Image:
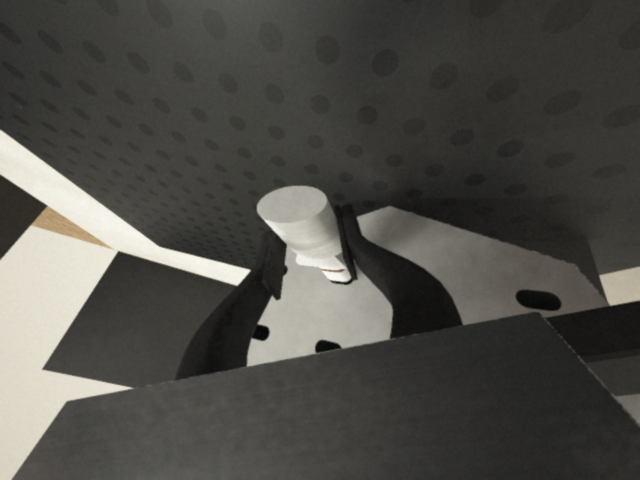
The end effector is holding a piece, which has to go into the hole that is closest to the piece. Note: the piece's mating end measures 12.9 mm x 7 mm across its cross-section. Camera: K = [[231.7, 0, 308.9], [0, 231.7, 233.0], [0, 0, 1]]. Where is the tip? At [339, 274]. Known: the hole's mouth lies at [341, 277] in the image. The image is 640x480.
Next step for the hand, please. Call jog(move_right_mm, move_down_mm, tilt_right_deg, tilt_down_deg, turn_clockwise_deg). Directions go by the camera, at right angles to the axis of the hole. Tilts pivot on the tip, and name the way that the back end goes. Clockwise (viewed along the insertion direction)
jog(-0.1, 0.0, 0, 0, 0)
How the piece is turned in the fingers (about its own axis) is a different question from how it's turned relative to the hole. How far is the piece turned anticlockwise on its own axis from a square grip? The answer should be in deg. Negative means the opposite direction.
-22
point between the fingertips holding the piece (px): [309, 225]
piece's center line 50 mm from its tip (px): [303, 223]
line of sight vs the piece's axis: 24°
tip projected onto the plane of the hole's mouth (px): [341, 277]
